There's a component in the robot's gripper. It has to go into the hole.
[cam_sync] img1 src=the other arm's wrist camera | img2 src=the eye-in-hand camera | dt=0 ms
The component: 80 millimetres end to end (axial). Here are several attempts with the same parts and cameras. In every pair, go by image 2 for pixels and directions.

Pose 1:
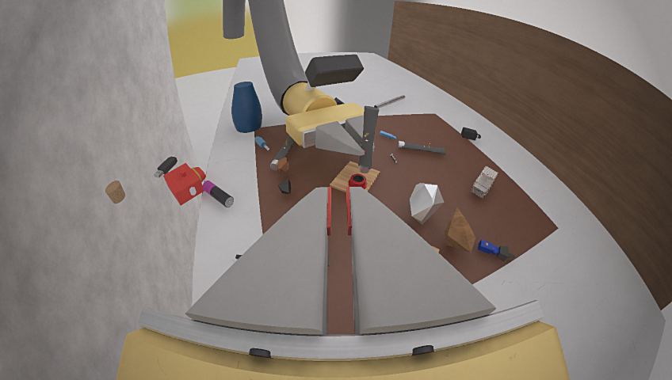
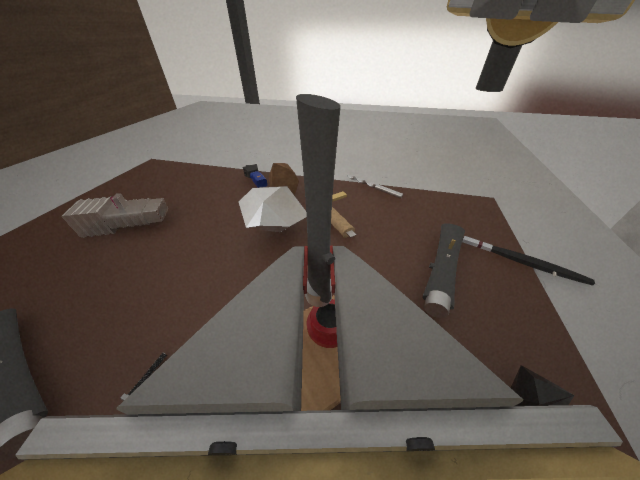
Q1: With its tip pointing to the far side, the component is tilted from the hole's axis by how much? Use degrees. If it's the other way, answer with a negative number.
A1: 1
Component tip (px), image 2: (319, 295)

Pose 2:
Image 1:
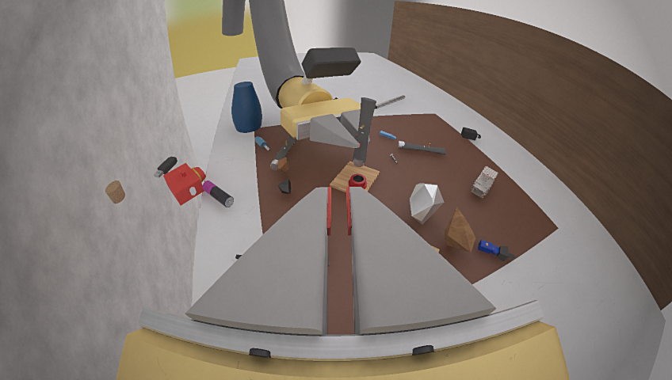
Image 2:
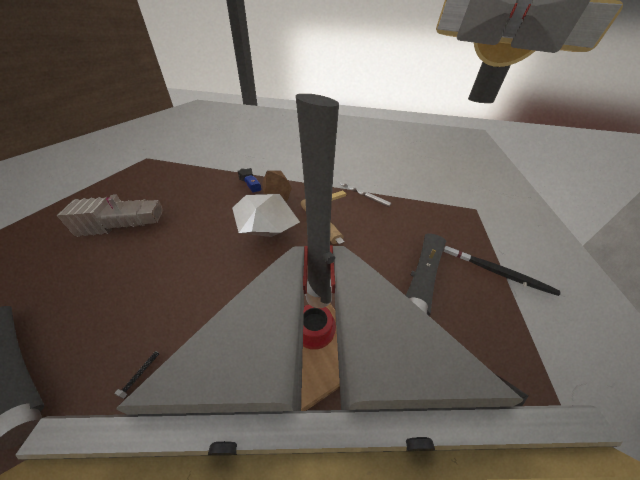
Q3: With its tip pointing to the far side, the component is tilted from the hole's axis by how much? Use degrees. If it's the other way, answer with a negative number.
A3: 0
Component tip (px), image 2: (319, 297)

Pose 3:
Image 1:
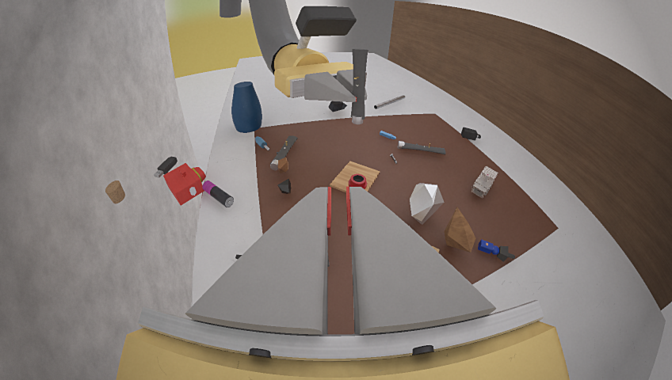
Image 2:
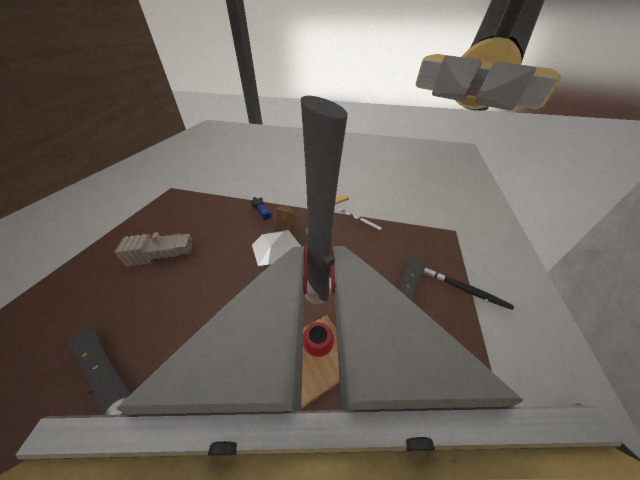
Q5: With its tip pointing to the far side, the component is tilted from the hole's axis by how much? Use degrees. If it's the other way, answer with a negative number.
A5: 4
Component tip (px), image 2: (317, 292)
